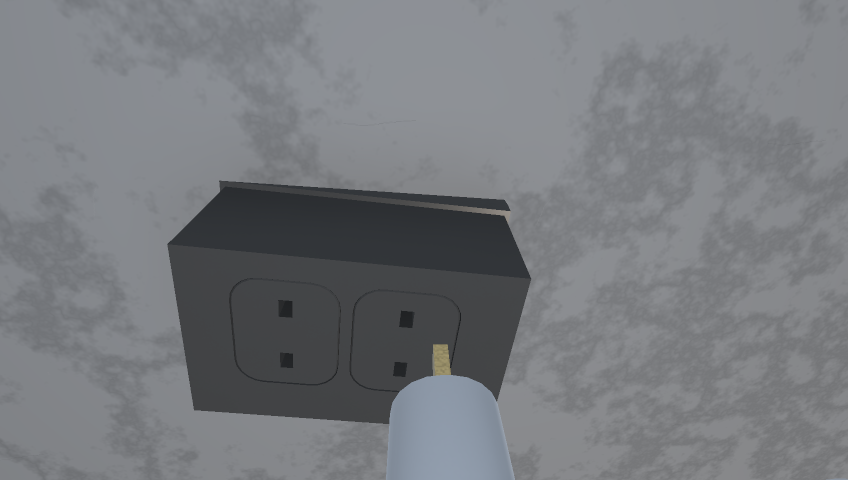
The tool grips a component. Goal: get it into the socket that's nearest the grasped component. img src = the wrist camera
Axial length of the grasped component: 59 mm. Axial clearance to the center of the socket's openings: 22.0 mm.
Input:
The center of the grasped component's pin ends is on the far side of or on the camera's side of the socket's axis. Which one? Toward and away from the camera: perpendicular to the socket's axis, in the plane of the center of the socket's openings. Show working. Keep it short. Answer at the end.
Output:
Tip at [438, 383], socket at [403, 345]
Gap along the axis ≈ 22.0 mm
Pushed straight in, it lands at [434, 333]
Its miss has a component of 11.1 px towards the camera
Scale that way ≈ 2.32 px/mm
Offset = 11.1 / 2.32 = 4.8 mm
Answer: camera's side
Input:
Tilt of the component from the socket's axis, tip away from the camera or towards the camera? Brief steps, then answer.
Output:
If it were straight, the component would be seen about 46° from end-on
It's seen about 42° from end-on
Its back end leans 46 - 42 = 4° towards the camera, so its tip points away from the camera
Answer: away
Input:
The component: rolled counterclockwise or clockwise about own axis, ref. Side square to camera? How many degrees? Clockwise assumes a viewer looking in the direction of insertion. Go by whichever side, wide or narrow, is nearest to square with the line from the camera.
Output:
clockwise, 6°
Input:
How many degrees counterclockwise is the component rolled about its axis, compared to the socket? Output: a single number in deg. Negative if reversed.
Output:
+5
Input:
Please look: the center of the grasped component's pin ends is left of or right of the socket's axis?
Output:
right
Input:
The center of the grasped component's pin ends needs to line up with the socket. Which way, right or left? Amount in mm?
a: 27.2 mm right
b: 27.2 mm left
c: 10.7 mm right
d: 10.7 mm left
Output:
d
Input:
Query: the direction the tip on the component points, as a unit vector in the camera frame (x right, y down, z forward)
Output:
[-0.01, -0.41, 0.91]
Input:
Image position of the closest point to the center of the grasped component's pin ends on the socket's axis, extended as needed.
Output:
[401, 395]
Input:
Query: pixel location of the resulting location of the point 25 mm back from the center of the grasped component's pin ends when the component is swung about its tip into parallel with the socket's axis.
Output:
[443, 461]
